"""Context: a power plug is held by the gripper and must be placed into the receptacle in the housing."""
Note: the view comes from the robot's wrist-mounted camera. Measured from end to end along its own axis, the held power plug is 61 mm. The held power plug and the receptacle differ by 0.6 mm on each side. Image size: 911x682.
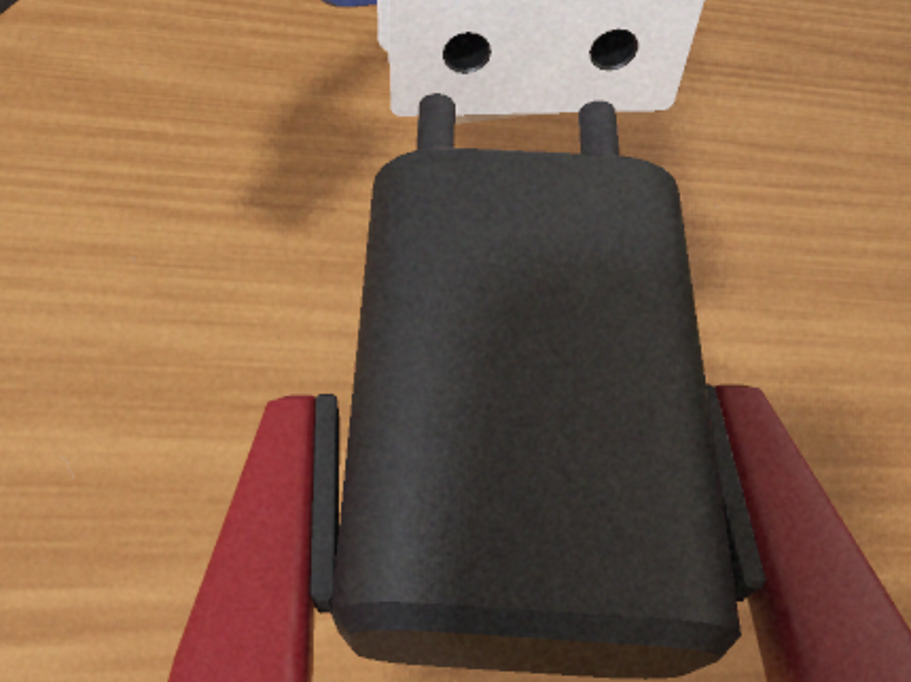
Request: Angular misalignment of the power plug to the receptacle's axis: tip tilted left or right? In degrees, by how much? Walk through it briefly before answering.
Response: Tip at [516, 106]
50 mm back along its center line: [522, 526]
If it were straight, that would be at [591, 491]
The difference has a component of 79.1 px left
At about 11.86 px/mm, that's 79.1 / 11.86 = 6.7 mm
Its tail end leans asin(6.7 / 50) = 8° that way, so its tip points right
So: 8° right
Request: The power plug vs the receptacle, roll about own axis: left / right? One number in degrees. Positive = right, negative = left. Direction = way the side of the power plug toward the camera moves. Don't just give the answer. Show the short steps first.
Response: Across its tip, its midline runs from [419, 102] to [614, 110]
Matched to the receptacle, that would run from [419, 102] to [614, 110]
So it's rolled about 0°
So: 0
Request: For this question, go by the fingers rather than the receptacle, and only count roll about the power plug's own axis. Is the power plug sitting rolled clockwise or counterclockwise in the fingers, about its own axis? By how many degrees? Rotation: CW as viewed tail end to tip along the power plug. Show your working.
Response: Across its tip, its midline runs from [419, 102] to [614, 110]
Square in the fingers, that would run from [420, 101] to [613, 111]
So it's rolled about 0°
So: 0°
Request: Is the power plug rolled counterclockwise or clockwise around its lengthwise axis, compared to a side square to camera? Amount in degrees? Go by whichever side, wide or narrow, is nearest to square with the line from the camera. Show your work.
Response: Across its tip, its midline runs from [419, 102] to [614, 110]
Square to the camera, that would run from [420, 110] to [616, 102]
So it's rolled about 7° clockwise
So: 7° clockwise
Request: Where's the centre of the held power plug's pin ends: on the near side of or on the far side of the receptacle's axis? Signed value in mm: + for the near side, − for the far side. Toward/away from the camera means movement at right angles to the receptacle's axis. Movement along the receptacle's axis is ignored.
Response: +1.4
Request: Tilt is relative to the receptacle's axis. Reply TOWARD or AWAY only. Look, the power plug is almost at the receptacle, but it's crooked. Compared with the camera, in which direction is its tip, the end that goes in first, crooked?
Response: TOWARD
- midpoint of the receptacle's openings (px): [540, 51]
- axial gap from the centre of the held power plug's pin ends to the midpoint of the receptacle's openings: 11.4 mm
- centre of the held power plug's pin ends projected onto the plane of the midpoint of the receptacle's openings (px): [505, 51]
